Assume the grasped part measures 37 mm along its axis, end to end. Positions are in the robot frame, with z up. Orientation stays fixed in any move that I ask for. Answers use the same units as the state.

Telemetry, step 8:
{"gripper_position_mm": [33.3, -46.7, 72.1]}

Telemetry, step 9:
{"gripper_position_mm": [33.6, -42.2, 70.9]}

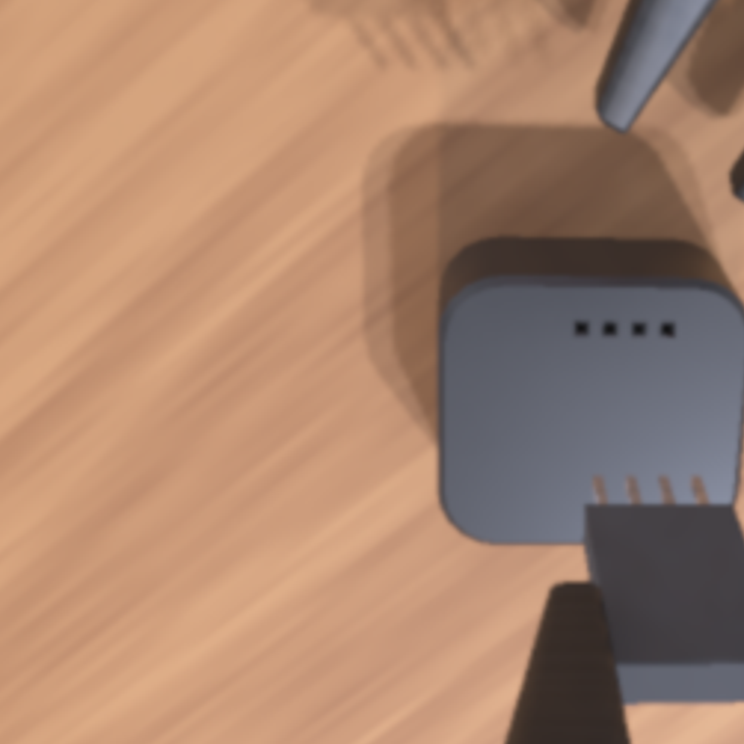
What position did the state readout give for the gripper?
[33.6, -42.2, 70.9]
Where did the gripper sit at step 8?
[33.3, -46.7, 72.1]
